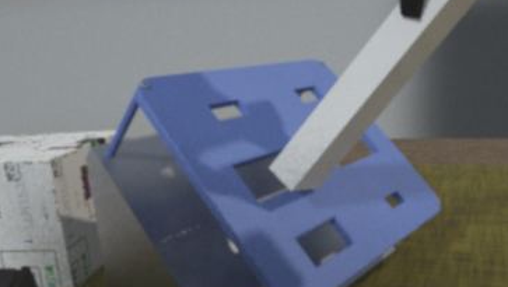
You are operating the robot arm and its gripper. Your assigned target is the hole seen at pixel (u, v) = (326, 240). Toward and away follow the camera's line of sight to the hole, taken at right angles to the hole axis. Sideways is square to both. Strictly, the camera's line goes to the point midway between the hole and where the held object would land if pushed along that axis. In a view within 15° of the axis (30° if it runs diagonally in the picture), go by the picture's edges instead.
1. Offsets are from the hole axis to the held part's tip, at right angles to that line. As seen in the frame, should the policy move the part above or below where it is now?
Below

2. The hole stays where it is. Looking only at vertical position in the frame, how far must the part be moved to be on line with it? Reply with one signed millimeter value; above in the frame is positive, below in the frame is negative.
-33.9 mm

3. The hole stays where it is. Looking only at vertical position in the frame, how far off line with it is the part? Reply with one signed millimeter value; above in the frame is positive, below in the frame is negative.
+33.9 mm

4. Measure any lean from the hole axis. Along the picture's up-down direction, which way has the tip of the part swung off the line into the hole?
Downward

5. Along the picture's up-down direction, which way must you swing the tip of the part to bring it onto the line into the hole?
Upward

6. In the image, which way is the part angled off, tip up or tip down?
Tip down

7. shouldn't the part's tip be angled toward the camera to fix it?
no

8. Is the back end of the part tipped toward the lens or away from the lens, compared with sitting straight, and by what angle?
Away from the lens, 21°

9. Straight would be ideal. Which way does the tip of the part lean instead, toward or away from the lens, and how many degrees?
Toward the lens, 21°
